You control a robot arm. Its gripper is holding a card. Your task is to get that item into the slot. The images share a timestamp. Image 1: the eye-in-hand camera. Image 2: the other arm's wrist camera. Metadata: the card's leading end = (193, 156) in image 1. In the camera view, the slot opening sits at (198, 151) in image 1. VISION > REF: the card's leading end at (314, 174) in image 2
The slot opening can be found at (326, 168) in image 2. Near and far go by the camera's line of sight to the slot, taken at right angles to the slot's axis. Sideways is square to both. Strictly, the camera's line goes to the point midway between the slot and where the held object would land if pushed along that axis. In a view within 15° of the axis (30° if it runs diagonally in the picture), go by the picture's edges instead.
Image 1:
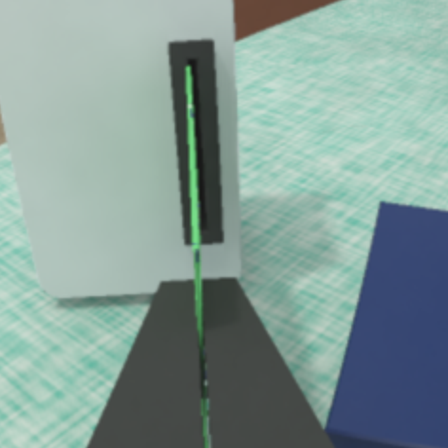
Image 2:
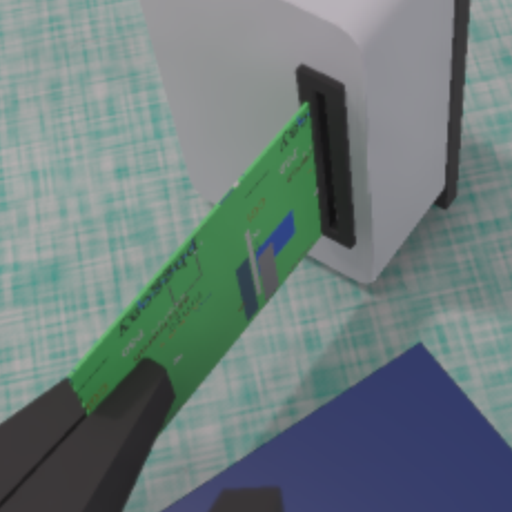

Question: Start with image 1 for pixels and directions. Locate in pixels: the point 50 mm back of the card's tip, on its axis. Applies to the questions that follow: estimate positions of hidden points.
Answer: (198, 258)
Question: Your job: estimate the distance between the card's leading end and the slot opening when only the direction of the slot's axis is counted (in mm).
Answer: 3 mm
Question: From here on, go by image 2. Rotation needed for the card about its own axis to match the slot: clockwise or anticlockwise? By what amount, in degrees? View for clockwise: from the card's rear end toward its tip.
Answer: 0 deg
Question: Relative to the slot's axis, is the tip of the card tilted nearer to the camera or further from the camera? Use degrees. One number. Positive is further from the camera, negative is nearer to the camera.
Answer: 0
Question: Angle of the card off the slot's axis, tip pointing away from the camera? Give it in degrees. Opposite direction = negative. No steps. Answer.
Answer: 0
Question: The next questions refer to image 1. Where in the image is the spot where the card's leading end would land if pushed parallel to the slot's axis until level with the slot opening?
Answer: (193, 151)
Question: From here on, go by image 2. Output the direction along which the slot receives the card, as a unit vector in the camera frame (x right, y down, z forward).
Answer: [0.55, -0.76, 0.34]
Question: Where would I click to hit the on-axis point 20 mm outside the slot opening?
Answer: (281, 223)
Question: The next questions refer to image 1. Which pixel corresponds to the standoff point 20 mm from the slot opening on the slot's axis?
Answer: (201, 185)
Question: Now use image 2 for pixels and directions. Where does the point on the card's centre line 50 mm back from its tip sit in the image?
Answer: (194, 316)
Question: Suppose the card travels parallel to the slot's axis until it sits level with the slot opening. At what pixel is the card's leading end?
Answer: (321, 165)
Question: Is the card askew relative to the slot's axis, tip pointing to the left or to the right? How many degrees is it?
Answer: Right, 1 deg
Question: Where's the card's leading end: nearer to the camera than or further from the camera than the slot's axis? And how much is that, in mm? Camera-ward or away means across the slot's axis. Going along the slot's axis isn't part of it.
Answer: Further, 1 mm
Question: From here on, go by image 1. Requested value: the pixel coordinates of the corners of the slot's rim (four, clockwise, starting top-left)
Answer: (187, 60), (197, 59), (207, 231), (199, 232)
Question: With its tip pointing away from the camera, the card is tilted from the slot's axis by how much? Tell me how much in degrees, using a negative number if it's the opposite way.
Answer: 1
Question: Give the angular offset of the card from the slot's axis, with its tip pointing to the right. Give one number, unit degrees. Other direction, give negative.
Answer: 1
